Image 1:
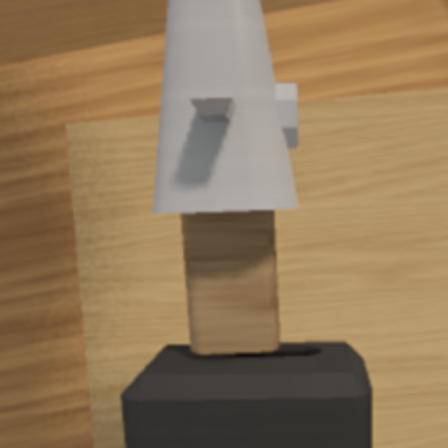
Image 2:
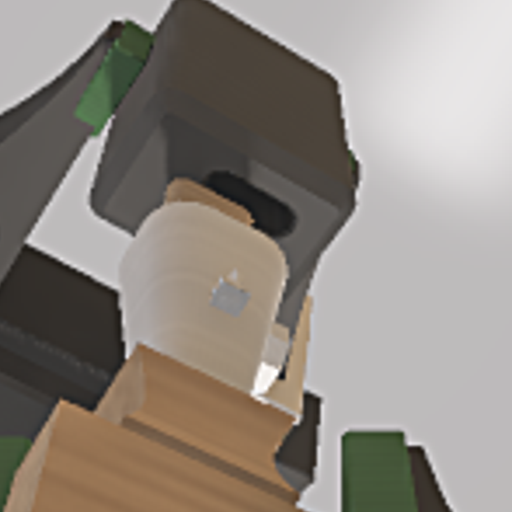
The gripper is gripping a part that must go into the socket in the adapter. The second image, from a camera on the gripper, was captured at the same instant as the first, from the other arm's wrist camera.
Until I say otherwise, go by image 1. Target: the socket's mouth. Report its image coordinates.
x=271, y=351

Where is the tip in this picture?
x=235, y=349

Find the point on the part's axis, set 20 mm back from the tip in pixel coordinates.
x=226, y=198

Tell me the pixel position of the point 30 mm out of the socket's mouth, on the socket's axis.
x=263, y=124

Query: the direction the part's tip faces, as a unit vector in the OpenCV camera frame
[0.04, 0.97, 0.23]

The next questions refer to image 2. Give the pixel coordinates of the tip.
x=209, y=204

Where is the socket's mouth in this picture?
x=249, y=205

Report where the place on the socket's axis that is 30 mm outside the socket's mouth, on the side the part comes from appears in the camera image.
x=245, y=332

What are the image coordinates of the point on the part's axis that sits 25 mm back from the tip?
x=199, y=303

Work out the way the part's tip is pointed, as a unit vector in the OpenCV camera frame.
[0.00, -0.43, 0.90]

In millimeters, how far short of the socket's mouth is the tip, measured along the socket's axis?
1.0 mm

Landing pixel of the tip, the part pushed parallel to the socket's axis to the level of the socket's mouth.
x=209, y=201

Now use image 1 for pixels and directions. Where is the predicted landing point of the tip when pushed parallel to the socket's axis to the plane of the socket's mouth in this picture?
x=236, y=356

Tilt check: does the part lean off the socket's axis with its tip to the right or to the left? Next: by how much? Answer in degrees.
1° right

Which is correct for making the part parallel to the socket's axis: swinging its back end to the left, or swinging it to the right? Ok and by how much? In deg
1° right

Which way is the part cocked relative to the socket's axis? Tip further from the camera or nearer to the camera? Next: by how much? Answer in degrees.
1° nearer

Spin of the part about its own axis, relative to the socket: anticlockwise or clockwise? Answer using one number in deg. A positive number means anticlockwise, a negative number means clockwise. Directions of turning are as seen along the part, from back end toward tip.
+3

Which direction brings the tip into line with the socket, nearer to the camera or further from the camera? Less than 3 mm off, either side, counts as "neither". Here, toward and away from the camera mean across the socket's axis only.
neither

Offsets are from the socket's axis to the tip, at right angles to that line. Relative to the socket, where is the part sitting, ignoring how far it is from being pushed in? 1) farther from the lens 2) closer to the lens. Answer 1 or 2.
2
